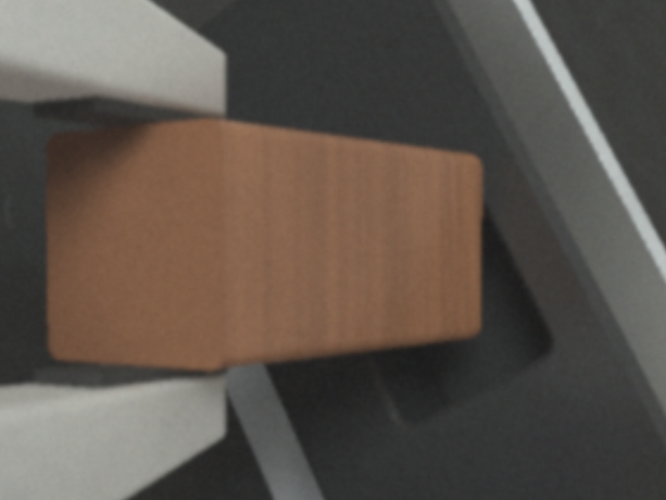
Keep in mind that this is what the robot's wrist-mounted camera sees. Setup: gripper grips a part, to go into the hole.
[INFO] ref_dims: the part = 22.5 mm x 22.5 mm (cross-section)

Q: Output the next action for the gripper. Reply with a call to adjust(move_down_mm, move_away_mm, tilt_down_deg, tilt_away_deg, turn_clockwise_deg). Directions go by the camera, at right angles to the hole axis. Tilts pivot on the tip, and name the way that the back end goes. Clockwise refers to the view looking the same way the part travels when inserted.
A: adjust(8.0, -3.6, 0, -3, -29)

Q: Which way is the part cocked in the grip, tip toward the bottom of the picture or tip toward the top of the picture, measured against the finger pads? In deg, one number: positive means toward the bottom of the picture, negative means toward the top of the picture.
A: -1
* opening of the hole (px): (435, 309)
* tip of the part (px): (400, 247)
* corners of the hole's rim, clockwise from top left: (328, 272), (469, 183), (553, 349), (402, 429)
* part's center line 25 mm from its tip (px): (287, 246)
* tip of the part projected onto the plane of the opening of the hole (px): (408, 247)
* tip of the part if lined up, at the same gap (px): (427, 309)
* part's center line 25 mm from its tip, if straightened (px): (295, 244)
